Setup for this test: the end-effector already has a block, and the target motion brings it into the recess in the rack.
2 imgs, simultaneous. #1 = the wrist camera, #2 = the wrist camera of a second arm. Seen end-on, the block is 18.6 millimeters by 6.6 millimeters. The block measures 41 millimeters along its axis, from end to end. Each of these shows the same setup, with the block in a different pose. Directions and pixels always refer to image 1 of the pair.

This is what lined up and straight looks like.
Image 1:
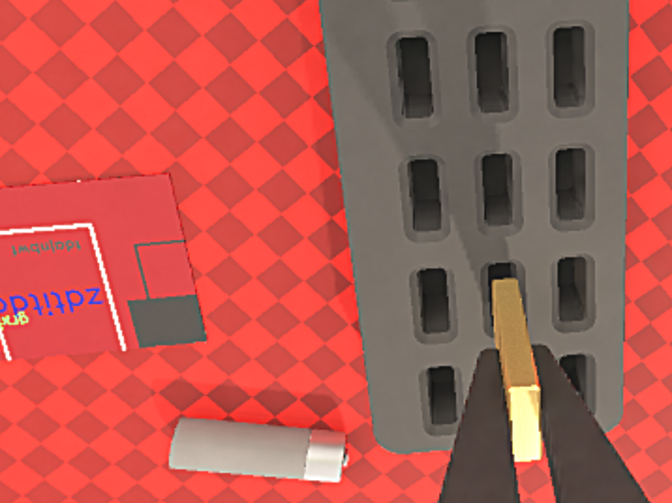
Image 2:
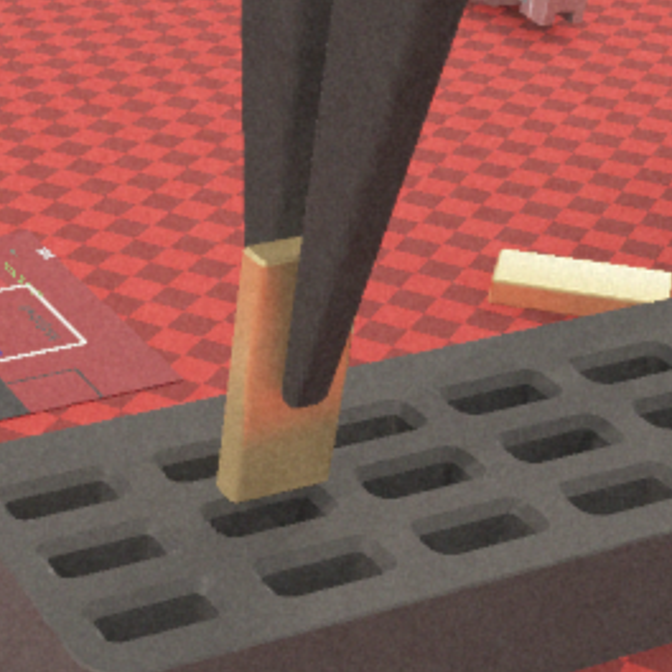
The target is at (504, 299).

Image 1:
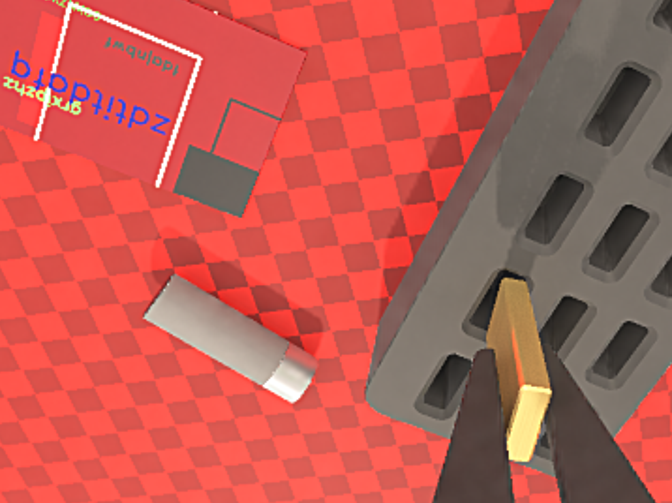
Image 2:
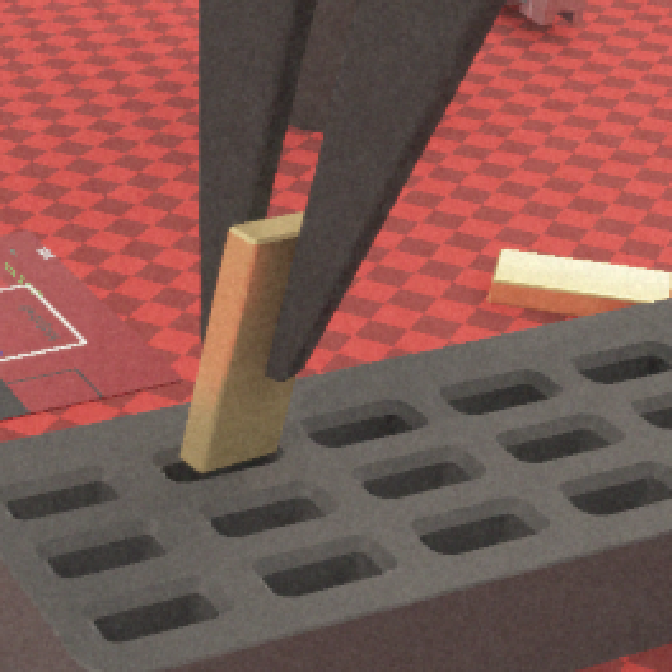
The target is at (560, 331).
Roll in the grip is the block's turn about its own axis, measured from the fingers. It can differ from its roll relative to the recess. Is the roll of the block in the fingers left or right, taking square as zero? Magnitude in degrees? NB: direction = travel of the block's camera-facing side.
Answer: right, 16°
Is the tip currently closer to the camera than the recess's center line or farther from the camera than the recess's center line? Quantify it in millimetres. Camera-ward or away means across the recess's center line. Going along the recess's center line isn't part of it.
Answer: closer, 9.0 mm
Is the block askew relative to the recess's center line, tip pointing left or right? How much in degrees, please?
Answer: left, 5°
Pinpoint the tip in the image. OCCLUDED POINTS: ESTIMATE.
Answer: (506, 309)
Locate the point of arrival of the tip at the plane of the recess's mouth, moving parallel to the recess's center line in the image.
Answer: (506, 307)
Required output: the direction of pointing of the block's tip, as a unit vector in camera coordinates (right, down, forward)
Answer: [-0.07, -0.34, 0.94]

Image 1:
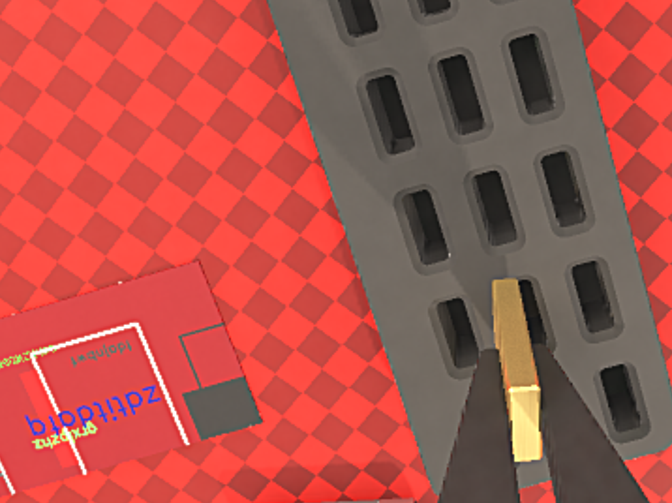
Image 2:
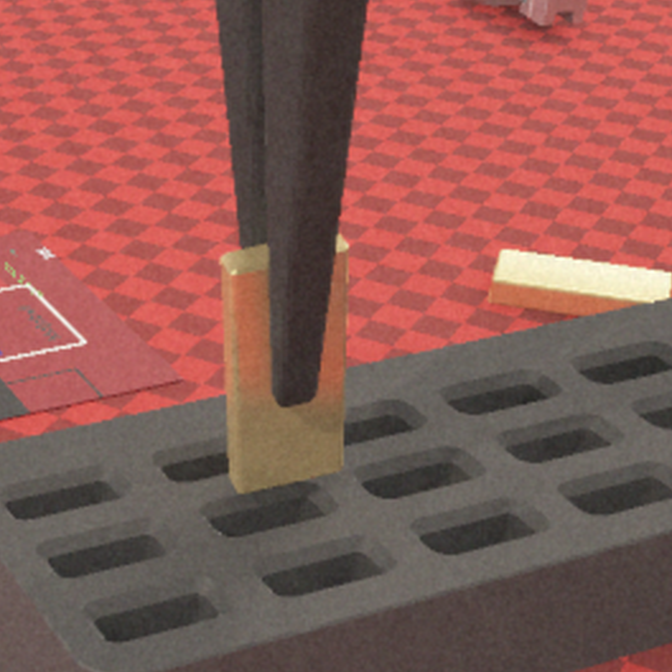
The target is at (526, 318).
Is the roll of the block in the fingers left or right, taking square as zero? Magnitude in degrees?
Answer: 0°
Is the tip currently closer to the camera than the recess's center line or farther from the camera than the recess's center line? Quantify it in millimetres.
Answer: closer, 4.6 mm
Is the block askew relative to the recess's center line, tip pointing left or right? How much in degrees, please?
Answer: left, 2°
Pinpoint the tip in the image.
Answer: (505, 309)
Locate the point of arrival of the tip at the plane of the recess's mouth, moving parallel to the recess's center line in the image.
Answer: (505, 304)
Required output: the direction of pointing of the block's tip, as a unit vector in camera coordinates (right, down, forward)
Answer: [-0.07, -0.34, 0.94]

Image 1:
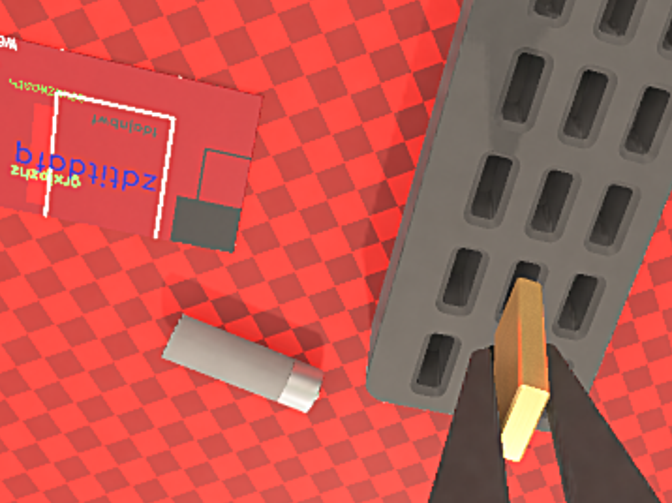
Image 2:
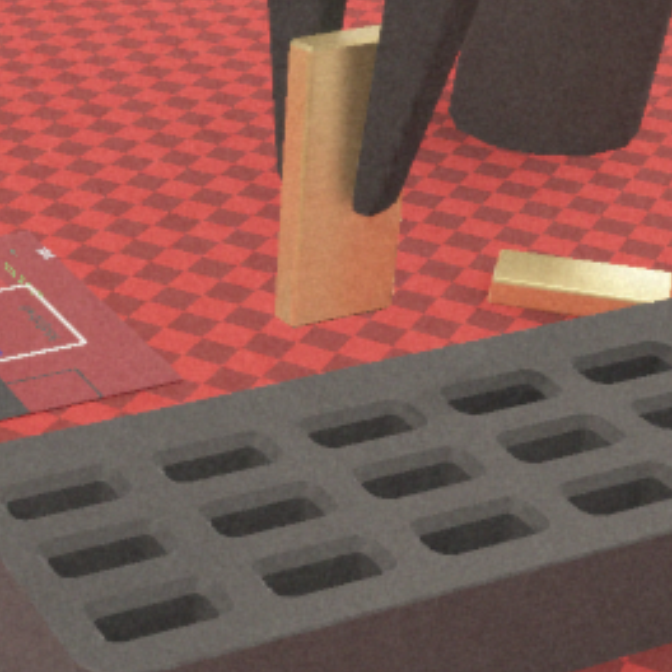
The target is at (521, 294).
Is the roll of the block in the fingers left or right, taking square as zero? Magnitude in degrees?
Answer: right, 22°
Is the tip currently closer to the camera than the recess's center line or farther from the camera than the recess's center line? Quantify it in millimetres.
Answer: closer, 14.9 mm
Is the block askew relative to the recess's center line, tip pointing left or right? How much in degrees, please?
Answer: right, 6°
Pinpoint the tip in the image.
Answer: (518, 309)
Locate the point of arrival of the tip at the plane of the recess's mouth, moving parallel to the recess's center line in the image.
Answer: (506, 251)
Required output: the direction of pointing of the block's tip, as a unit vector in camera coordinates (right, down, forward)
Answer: [0.03, -0.34, 0.94]

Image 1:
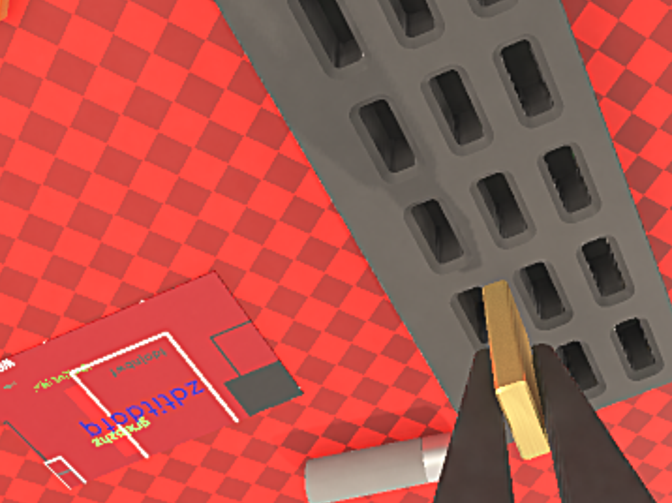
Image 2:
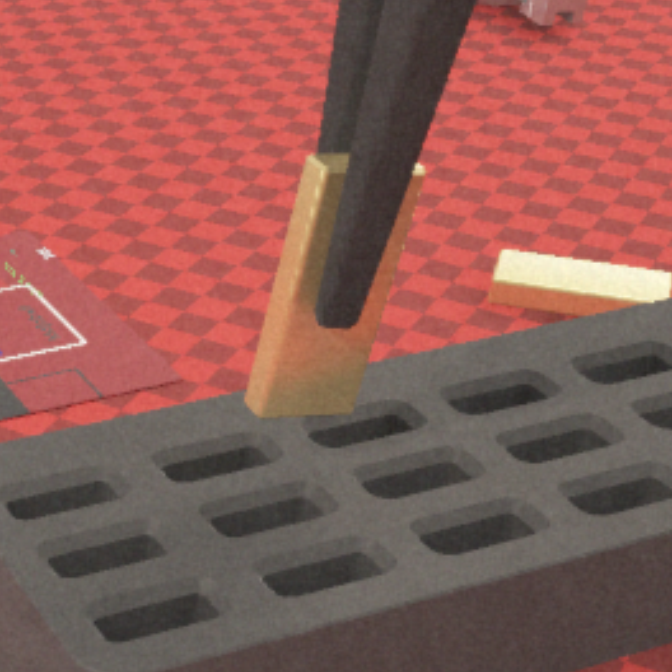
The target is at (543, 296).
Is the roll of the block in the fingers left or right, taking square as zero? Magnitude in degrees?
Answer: left, 16°
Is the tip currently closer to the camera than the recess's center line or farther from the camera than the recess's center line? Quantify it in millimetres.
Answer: closer, 7.6 mm
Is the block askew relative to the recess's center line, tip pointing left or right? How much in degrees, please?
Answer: 0°
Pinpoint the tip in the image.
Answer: (505, 312)
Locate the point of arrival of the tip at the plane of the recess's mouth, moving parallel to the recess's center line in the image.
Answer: (499, 283)
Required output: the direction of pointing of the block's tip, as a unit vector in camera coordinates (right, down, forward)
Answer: [-0.07, -0.30, 0.95]

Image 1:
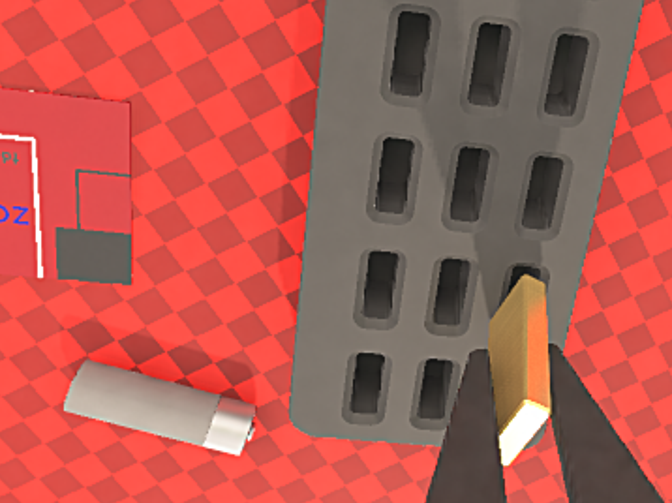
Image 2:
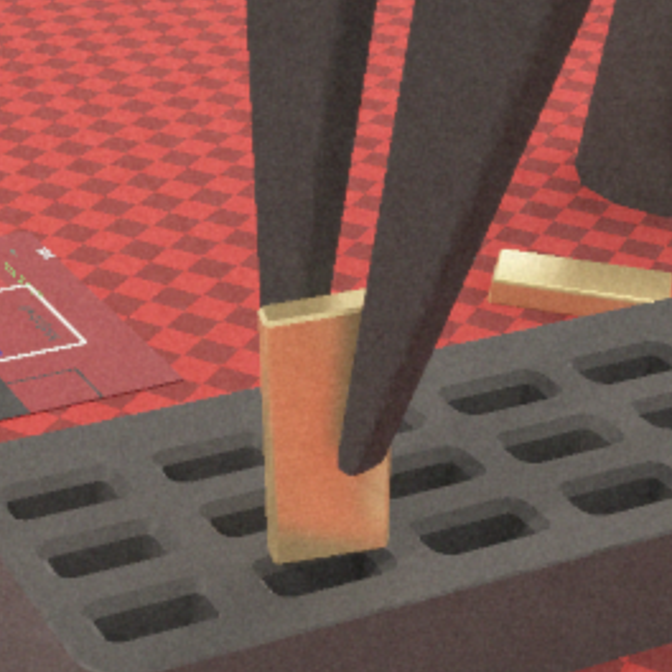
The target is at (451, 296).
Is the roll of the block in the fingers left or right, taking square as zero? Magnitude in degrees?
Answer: right, 31°
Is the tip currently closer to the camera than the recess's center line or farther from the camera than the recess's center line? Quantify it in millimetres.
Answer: farther, 3.1 mm
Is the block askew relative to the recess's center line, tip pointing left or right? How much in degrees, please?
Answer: right, 7°
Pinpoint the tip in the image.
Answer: (516, 303)
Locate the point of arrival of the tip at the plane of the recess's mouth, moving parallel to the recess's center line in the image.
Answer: (515, 298)
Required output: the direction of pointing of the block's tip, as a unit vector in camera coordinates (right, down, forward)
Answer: [0.04, -0.44, 0.90]
